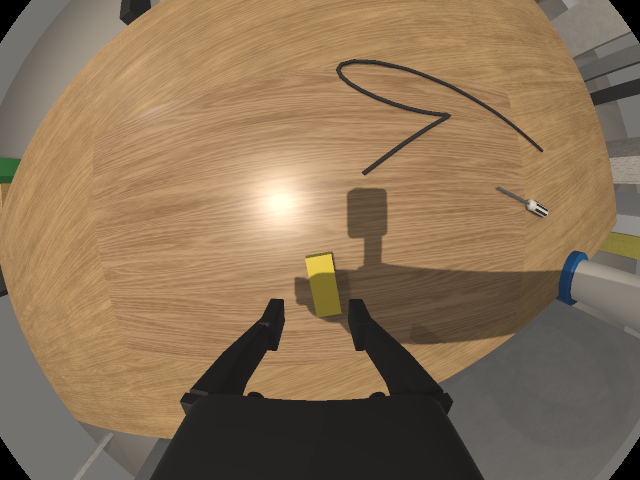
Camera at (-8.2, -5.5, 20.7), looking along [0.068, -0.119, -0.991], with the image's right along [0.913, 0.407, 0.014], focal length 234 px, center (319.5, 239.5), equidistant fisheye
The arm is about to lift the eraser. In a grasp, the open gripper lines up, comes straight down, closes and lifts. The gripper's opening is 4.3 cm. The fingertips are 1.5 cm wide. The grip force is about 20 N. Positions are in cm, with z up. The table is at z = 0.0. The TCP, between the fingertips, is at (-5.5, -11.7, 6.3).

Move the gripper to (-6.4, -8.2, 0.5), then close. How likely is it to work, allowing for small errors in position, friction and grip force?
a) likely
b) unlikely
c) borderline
b

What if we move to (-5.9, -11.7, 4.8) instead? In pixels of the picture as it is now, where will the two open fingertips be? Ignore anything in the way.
(281, 300) and (340, 300)

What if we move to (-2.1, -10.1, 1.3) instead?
(334, 285) and (382, 284)
